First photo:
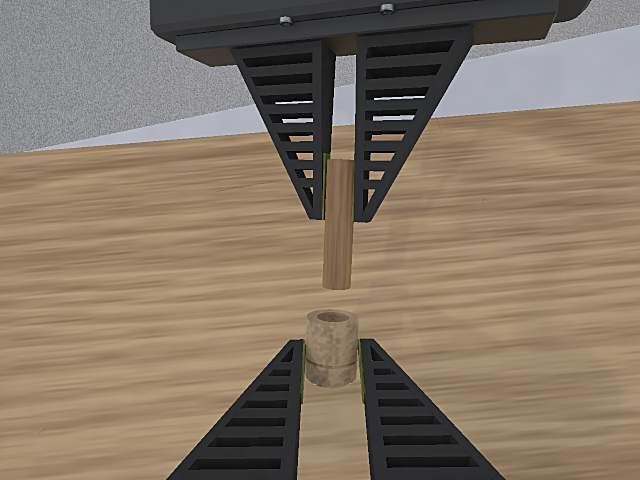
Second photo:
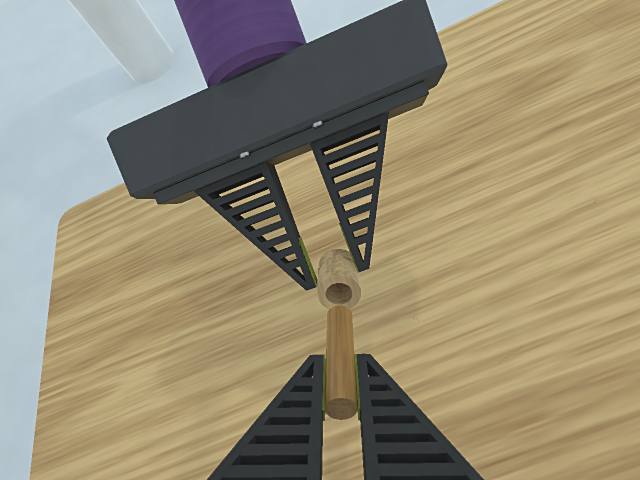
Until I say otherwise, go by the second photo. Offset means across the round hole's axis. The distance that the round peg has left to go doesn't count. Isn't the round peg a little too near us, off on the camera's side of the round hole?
No
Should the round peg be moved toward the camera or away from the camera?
toward the camera
